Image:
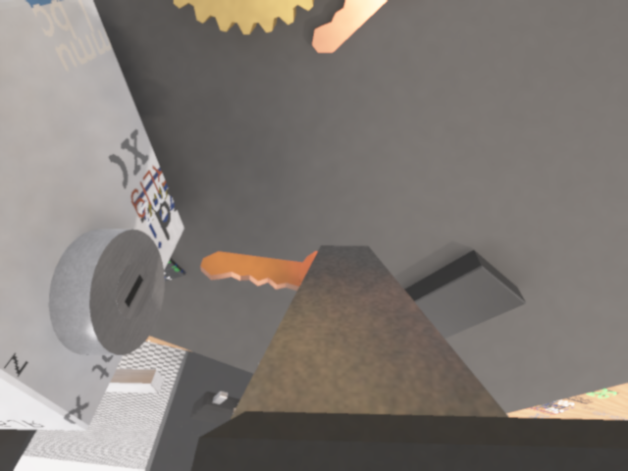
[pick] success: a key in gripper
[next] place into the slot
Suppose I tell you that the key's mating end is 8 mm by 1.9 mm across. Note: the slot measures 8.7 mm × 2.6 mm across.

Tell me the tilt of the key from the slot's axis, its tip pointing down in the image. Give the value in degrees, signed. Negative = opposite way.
-7
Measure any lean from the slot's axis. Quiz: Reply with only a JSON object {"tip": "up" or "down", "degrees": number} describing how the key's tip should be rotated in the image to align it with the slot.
{"tip": "down", "degrees": 7}
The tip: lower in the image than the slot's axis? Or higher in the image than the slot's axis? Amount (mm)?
6.3 mm higher
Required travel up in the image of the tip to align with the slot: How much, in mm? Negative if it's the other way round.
-6.3
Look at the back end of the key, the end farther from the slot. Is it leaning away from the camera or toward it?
Away
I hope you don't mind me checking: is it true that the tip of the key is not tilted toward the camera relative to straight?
No
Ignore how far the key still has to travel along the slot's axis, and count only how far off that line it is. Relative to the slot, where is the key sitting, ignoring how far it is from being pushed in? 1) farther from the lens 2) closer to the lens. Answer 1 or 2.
2
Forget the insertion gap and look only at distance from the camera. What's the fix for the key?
Move it away from the camera.
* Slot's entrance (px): x=134, y=290
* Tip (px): x=202, y=264
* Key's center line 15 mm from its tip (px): x=264, y=272
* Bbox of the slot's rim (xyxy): [124, 273, 143, 307]
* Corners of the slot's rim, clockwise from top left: x=139, y=273, x=143, y=279, x=128, y=307, x=124, y=301
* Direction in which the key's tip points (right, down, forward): [-0.99, -0.14, -0.10]
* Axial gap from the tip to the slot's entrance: 18.1 mm
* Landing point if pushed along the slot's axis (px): x=128, y=264
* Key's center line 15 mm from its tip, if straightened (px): x=263, y=264
